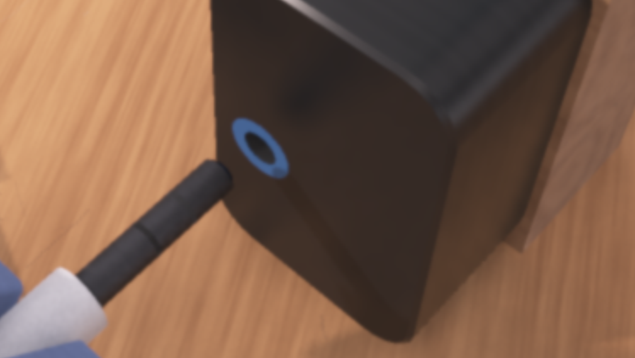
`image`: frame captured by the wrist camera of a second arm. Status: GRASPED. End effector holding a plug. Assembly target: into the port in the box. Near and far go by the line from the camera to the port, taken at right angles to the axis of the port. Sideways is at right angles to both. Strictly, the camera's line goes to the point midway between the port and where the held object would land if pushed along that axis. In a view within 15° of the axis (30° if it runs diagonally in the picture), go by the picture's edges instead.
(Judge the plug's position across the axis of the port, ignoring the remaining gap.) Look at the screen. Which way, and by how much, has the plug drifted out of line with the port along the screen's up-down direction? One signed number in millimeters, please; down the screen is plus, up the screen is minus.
-1.3 mm
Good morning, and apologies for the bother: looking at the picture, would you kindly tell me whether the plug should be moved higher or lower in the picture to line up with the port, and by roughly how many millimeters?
Lower, by 1.3 mm
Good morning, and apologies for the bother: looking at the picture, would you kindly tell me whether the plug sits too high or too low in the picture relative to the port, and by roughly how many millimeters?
Too high, by 1.3 mm
